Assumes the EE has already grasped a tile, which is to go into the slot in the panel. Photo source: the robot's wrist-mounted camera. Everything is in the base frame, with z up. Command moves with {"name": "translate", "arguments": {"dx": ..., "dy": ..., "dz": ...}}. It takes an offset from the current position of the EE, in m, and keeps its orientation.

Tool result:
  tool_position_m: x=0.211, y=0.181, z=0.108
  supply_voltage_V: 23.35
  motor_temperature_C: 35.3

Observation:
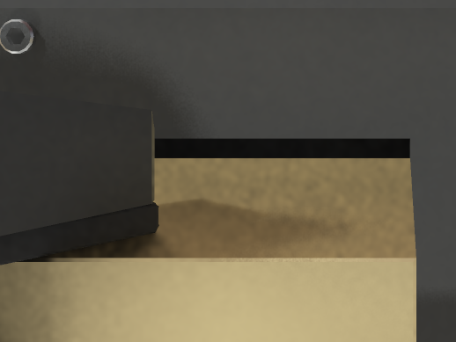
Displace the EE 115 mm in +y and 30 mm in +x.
{"name": "translate", "arguments": {"dx": 0.030, "dy": 0.115, "dz": 0.000}}
